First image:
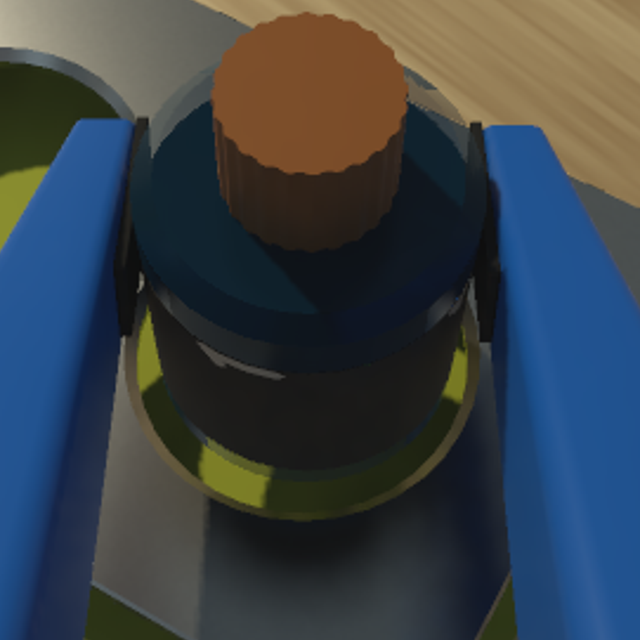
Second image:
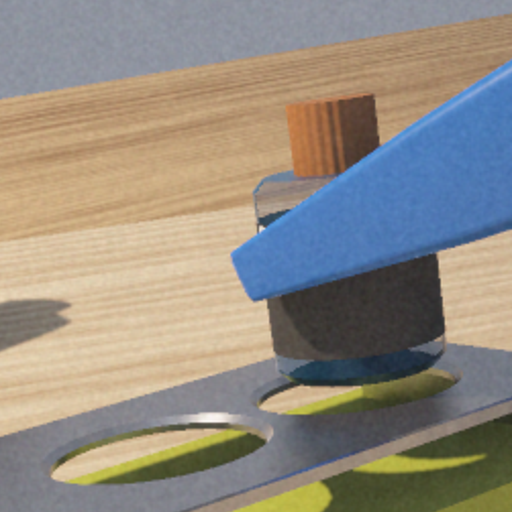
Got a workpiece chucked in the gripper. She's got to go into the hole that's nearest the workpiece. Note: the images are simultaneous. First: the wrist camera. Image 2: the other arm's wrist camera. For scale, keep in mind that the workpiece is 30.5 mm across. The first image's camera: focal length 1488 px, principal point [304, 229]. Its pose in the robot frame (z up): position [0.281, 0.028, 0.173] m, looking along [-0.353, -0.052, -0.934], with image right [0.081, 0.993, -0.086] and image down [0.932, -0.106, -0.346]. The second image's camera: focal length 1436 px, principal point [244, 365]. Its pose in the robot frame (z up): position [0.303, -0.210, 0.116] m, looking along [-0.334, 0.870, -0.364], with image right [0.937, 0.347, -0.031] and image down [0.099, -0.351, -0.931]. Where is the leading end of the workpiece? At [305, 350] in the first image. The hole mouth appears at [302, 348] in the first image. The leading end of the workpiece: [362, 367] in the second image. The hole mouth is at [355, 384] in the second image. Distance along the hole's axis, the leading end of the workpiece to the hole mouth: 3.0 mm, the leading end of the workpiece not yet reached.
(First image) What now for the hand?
It's lined up and straight, so guide it straight in.
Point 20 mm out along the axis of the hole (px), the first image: [303, 259]
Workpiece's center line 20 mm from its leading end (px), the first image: [307, 259]
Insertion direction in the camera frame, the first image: [-0.01, 0.49, 0.87]
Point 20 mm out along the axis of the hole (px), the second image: [341, 275]
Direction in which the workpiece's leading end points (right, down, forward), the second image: [0.14, 0.97, 0.22]
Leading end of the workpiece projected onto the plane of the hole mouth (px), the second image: [364, 383]
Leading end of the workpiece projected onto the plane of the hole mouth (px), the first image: [305, 362]
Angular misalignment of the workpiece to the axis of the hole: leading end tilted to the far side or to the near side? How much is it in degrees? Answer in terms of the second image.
0 deg
